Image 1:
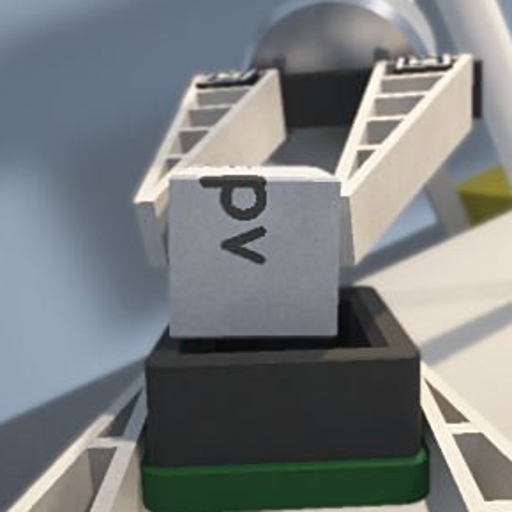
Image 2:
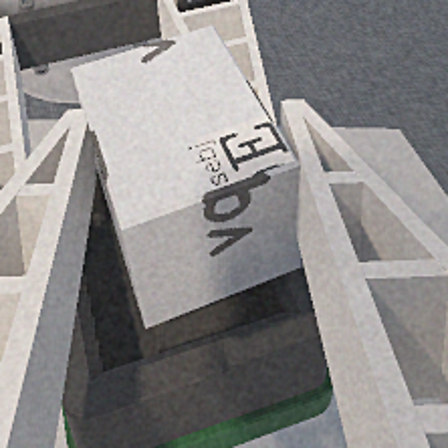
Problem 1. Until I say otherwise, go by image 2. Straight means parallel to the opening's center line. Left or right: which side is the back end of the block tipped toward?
Left
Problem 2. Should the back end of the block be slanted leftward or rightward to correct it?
It should be slanted rightward.
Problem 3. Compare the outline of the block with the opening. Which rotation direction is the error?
Counterclockwise
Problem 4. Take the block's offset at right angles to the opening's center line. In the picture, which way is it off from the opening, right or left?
right
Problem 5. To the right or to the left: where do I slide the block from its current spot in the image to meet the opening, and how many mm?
To the left, 5.1 mm
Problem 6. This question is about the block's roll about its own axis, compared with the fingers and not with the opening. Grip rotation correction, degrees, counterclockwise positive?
-18°
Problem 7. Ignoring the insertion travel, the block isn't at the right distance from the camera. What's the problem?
It's too far from the camera.
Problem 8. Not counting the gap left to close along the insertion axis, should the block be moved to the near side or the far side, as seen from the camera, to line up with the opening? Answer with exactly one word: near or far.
near
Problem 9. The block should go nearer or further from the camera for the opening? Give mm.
Nearer, 2.2 mm.
